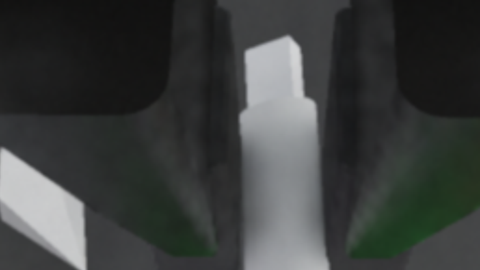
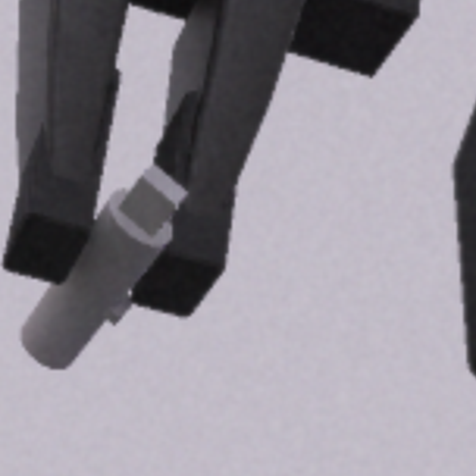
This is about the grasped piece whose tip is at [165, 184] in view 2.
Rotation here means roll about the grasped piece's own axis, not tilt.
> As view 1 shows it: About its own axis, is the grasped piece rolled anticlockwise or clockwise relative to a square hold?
anticlockwise
